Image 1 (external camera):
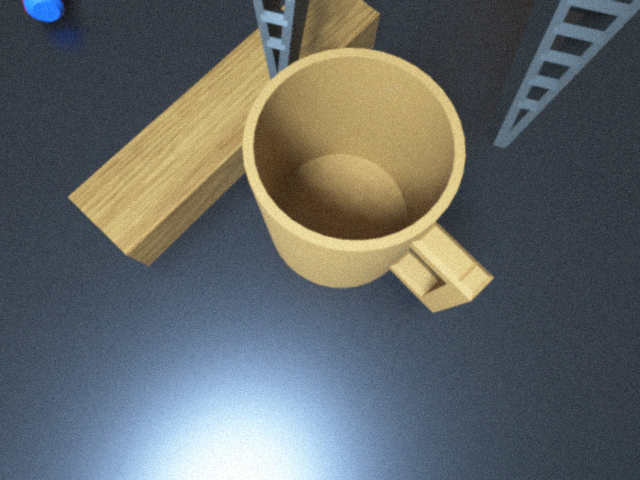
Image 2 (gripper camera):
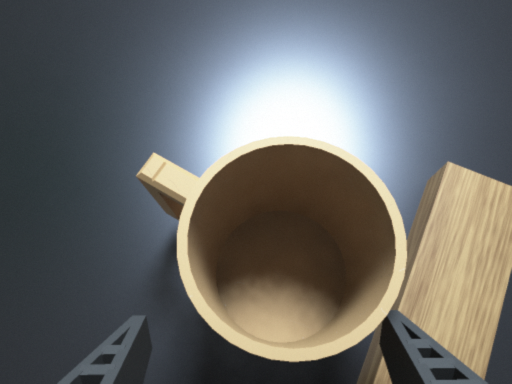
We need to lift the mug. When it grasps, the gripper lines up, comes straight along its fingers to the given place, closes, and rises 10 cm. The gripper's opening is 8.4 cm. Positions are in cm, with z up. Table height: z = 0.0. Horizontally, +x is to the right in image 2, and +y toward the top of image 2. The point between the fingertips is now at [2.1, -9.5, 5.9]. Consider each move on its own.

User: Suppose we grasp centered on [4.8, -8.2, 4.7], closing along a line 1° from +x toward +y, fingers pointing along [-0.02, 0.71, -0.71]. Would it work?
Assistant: No

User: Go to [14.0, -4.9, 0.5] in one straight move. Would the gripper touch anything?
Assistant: Yes.

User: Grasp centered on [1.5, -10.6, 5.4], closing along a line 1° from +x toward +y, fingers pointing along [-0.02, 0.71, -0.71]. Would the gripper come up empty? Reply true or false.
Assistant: true

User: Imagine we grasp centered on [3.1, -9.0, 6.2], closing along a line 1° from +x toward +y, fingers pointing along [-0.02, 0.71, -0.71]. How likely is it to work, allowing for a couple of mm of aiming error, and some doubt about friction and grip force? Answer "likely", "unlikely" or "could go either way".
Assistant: could go either way

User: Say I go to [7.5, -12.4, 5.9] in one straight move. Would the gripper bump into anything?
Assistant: No.

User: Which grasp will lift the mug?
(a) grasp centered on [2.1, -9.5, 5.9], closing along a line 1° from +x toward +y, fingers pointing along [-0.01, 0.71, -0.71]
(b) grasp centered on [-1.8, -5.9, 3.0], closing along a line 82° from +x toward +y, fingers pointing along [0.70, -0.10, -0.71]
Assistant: (b)

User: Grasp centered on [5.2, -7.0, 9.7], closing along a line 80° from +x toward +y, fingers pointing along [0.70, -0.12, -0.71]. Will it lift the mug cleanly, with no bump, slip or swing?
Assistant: No

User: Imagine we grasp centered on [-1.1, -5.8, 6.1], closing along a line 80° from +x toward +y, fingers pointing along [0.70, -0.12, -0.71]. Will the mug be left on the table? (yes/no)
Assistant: no

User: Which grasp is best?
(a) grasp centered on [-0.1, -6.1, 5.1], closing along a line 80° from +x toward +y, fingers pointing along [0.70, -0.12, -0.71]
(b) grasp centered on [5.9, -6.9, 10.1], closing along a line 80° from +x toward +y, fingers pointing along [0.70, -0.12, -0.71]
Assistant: (a)

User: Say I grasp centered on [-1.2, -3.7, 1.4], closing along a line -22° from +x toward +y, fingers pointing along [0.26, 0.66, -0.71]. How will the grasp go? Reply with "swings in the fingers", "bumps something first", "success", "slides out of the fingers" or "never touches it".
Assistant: bumps something first
